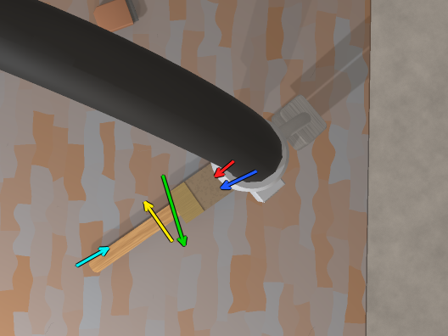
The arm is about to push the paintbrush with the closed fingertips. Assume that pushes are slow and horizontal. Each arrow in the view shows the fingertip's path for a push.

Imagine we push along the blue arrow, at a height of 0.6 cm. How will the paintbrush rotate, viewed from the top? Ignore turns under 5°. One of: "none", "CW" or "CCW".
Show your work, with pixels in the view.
The push goes from (255, 171) to (222, 187).
In the view, it goes mostly left.
The center of mass is at (171, 212).
The push's line passes through the center of mass.
Pushing left, through the center of mass, slides it with almost no turn.
Answer: none
